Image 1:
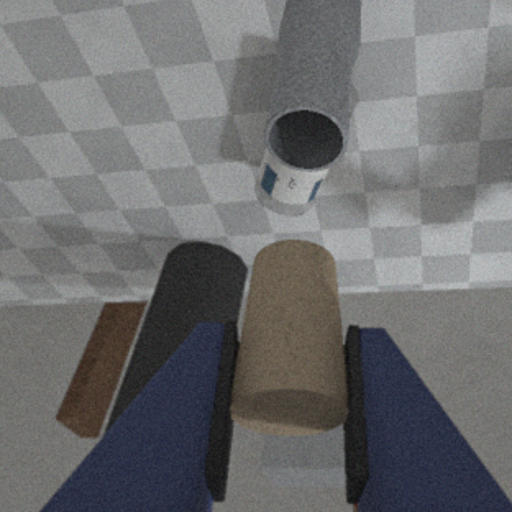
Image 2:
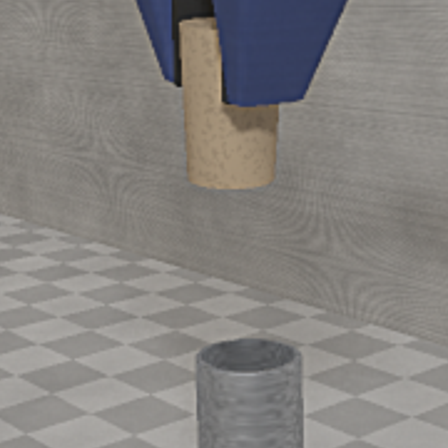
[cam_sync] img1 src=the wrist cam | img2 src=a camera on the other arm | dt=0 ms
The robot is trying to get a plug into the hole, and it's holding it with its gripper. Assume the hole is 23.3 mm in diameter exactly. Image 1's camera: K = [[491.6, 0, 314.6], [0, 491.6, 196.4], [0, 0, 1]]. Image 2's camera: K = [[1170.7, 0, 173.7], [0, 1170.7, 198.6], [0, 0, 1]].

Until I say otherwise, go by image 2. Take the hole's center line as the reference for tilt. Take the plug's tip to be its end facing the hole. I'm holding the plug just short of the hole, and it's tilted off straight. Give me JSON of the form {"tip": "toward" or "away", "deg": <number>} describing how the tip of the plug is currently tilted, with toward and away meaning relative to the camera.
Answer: {"tip": "away", "deg": 4}
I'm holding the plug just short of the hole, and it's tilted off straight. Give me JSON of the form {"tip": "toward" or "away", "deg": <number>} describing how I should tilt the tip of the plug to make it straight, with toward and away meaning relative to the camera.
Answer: {"tip": "toward", "deg": 4}
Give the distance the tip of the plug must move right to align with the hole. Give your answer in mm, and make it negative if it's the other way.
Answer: 2.9
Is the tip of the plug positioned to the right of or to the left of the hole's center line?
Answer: Left
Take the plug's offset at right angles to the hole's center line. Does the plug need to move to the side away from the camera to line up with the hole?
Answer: Yes
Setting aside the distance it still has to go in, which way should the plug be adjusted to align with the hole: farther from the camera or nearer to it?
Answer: Farther
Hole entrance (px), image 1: (306, 141)
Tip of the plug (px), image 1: (294, 265)
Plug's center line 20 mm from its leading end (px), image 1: (292, 337)
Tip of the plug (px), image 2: (231, 177)
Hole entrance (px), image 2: (248, 355)
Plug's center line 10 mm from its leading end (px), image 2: (231, 136)
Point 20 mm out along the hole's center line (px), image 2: (245, 277)
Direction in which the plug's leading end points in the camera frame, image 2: [0.01, 0.96, 0.27]
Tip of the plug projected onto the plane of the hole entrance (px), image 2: (236, 358)
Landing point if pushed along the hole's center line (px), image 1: (308, 150)
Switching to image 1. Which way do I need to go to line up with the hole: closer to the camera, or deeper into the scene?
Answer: Closer to the camera.
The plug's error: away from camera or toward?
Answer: Away from the camera.
